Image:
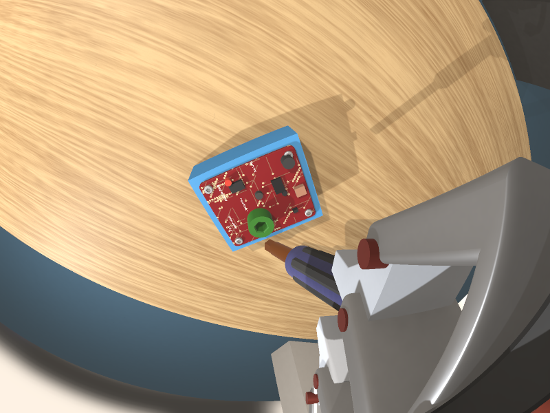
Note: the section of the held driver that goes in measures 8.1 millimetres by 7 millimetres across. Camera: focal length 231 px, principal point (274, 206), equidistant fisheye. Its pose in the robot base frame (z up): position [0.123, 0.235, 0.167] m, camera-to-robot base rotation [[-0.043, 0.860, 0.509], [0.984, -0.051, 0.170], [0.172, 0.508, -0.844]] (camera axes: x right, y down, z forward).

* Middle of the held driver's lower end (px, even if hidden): (269, 245)
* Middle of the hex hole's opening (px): (261, 227)
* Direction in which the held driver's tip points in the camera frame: [-0.38, -0.04, 0.93]
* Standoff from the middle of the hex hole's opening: 0.020 m
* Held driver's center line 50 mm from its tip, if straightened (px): (287, 314)
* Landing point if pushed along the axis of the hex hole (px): (265, 226)
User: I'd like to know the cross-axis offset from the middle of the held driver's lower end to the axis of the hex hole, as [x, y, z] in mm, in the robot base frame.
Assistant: [0.6, -2.7, 0.0]
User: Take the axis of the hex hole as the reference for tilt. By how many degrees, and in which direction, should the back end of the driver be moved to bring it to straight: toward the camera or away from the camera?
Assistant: 25°, away from the camera
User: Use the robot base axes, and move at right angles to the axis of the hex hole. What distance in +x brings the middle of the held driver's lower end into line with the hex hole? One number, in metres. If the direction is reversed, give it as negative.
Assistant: 0.001
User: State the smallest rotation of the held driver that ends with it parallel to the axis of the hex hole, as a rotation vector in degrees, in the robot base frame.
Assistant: [13, 27, 0]
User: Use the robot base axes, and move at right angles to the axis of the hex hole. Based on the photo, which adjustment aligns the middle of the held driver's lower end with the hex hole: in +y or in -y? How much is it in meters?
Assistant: -y, 0.003 m
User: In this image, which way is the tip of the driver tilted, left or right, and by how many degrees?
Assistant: Left, 17 degrees
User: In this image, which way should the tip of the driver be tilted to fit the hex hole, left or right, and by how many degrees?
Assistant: Right, 17 degrees
